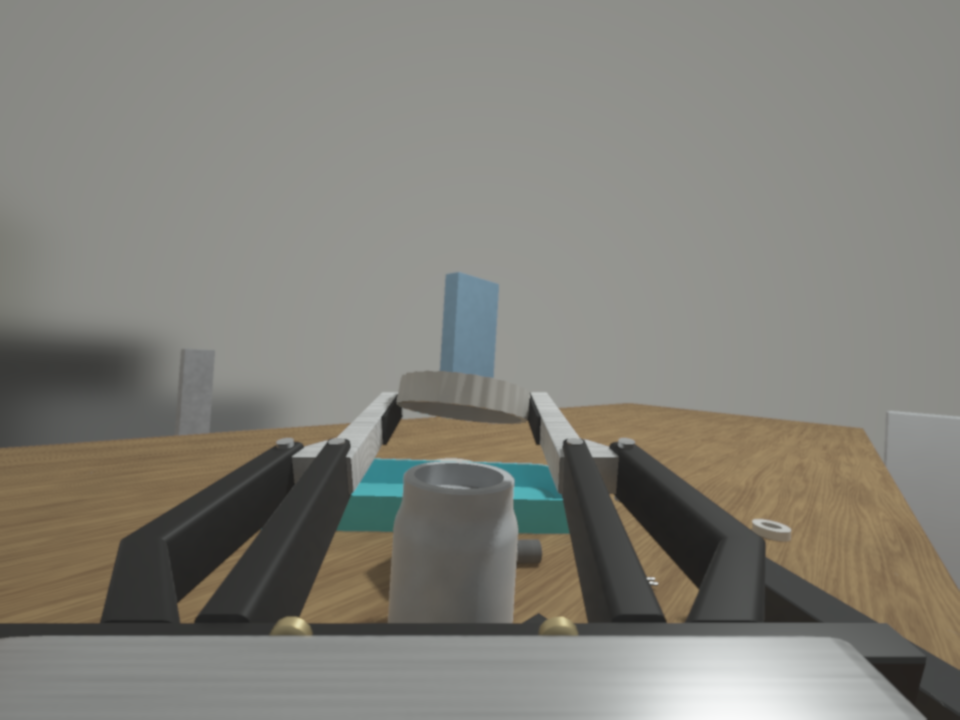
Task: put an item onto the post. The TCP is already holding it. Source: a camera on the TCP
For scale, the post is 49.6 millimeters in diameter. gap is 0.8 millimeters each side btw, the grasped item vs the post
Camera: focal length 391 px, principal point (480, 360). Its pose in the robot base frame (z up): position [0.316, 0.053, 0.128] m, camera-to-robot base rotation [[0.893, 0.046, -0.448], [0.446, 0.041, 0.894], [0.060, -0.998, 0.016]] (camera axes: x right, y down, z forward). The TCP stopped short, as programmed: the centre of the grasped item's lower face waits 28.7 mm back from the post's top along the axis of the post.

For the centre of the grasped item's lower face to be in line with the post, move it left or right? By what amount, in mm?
Right, 0.5 mm
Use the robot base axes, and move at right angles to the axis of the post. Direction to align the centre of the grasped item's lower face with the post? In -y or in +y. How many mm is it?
+y, 8.5 mm
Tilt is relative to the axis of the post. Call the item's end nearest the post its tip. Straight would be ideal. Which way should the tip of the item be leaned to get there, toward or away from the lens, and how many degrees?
Away from the lens, 14°
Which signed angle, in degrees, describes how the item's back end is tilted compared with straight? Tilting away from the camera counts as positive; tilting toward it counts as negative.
+14°
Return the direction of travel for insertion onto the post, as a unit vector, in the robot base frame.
[0.00, 0.00, -1.00]
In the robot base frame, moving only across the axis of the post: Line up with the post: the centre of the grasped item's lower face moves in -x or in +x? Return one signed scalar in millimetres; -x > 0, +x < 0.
4.1
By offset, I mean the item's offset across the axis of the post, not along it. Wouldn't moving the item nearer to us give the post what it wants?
No
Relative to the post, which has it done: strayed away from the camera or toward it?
toward
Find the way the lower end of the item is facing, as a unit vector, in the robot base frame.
[0.05, -0.25, -0.97]
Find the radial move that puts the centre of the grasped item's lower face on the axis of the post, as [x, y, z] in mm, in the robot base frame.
[-4.1, 8.5, 0.0]
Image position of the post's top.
(459, 474)
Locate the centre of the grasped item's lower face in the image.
(462, 413)
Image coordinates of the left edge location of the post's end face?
(406, 471)
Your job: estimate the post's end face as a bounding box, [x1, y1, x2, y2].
[406, 461, 511, 491]
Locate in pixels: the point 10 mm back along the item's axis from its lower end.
(465, 390)
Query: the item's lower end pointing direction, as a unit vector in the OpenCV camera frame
[-0.12, 0.96, -0.26]
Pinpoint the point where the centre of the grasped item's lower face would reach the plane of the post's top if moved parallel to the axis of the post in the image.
(458, 480)
